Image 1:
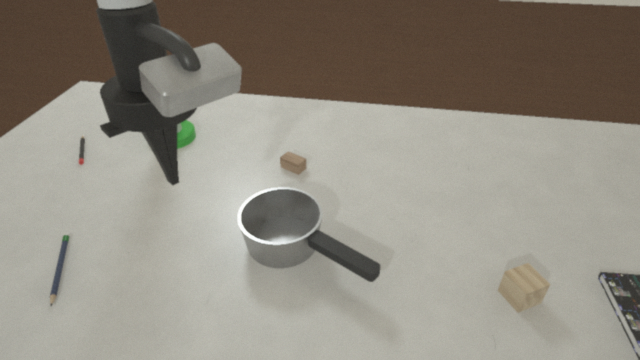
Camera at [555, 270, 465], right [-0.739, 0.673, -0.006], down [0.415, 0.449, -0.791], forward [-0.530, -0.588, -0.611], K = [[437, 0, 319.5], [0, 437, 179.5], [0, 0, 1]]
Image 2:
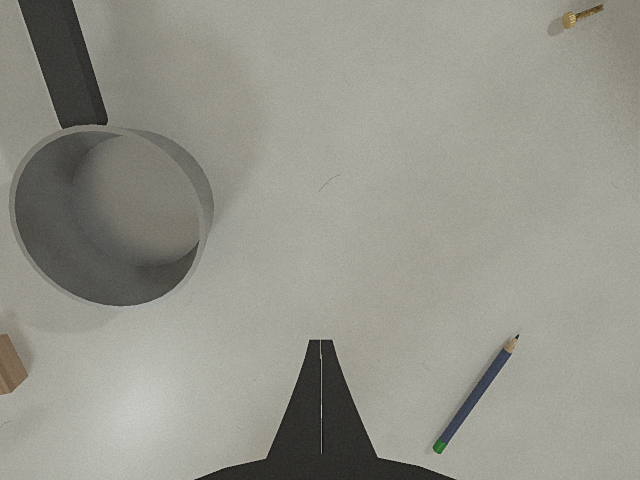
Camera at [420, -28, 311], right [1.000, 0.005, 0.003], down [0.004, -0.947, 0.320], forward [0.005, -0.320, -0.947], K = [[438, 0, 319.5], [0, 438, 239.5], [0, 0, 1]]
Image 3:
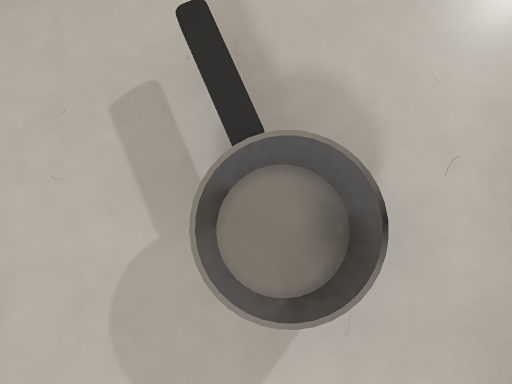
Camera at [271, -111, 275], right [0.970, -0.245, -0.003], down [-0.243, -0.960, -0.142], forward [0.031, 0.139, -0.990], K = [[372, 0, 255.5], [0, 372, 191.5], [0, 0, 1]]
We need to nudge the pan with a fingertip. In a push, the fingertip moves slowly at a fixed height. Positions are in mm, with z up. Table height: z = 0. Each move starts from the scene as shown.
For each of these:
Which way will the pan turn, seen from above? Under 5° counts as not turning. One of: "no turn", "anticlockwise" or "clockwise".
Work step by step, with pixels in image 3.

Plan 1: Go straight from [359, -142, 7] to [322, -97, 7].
Center of mass: [280, 218]
Path: [387, 257] to [320, 208]
Looking along the push, its line passes 24 mm right of the center of mass.
Pushing on the right turns it counterclockwise.
Answer: anticlockwise

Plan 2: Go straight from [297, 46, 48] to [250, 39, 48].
Center of mass: [280, 218]
Path: [236, 3] to [170, 30]
Looking along the push, its line passes 141 mm right of the center of mass.
Pushing on the right turns it counterclockwise.
Answer: anticlockwise

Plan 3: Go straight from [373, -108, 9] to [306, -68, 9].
Center of mass: [280, 218]
Path: [393, 205] to [289, 175]
Looking along the push, its line passes 33 mm right of the center of mass.
Pushing on the right turns it counterclockwise.
Answer: anticlockwise

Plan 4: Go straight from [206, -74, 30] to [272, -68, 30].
Center of mass: [280, 218]
Path: [148, 214] to [242, 181]
Looking along the push, its line passes 31 mm left of the center of mass.
Pushing on the left turns it clockwise.
Answer: clockwise

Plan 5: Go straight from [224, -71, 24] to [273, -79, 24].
Center of mass: [280, 218]
Path: [175, 204] to [248, 197]
Looking along the push, its line passes 16 mm left of the center of mass.
Pushing on the left turns it clockwise.
Answer: clockwise
